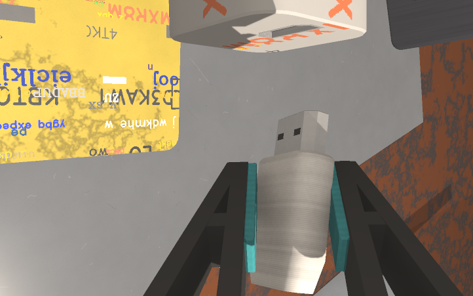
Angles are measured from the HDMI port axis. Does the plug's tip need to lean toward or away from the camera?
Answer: It needs to lean toward the camera.
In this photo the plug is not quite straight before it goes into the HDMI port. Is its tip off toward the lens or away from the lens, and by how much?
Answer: Away from the lens, 17°
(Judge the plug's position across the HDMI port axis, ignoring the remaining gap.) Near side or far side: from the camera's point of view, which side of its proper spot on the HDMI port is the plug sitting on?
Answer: Near side
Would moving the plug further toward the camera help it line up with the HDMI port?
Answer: No
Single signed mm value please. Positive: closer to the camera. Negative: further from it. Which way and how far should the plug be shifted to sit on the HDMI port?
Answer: -5
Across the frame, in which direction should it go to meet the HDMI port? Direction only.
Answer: left
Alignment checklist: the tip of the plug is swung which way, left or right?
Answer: right
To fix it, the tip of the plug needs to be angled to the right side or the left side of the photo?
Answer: It needs to be angled to the left side.
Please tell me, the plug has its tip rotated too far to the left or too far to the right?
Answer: Too far to the right.
